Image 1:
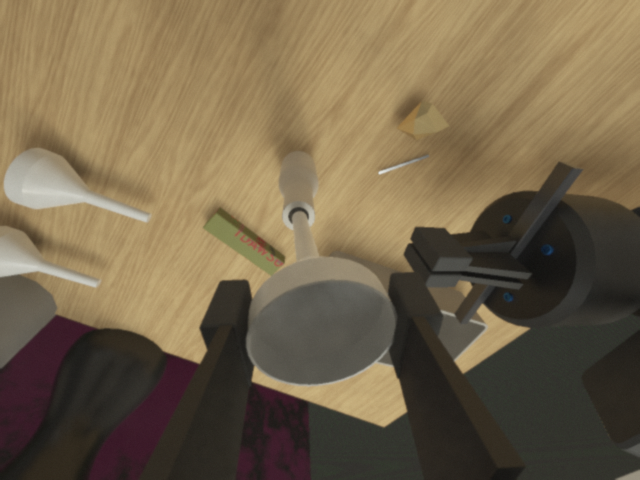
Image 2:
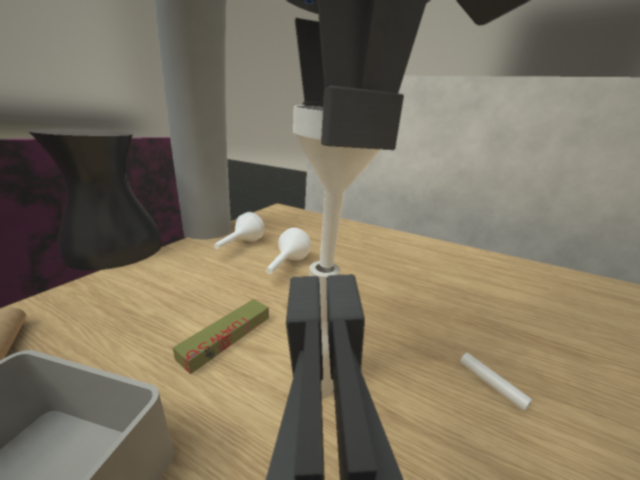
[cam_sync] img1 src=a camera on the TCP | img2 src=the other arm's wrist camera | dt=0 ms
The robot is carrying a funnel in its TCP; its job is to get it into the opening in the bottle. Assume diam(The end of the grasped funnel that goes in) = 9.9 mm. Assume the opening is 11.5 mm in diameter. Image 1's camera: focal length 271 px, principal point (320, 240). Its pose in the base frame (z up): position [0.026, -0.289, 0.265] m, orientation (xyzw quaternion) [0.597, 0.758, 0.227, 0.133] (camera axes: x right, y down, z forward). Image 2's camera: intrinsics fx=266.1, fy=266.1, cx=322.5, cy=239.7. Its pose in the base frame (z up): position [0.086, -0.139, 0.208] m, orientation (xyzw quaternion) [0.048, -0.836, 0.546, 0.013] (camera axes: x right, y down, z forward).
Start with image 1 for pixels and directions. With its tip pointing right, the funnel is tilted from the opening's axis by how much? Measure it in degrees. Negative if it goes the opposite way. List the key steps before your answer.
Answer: Tip at (299, 218)
50 mm back along its center line: (311, 274)
If it were straight, that would be at (299, 275)
The difference has a component of 11.3 px right
At about 2.64 px/mm, that's 11.3 / 2.64 = 4.3 mm
Its rear end leans asin(4.3 / 50) = 5° that way, so its tip points left
Final answer: -5
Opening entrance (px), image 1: (298, 216)
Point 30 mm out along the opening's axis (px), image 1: (298, 245)
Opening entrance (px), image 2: (324, 267)
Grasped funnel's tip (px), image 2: (326, 264)
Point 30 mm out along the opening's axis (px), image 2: (329, 219)
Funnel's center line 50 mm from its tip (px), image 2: (335, 179)
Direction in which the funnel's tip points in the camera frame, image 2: [-0.09, 0.87, 0.48]
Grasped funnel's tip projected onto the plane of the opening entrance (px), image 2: (325, 268)
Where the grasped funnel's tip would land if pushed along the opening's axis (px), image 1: (299, 215)
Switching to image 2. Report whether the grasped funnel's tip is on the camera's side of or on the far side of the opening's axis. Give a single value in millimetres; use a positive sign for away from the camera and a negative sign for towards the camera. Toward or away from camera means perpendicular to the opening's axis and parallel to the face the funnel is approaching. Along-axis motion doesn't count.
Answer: -0.3
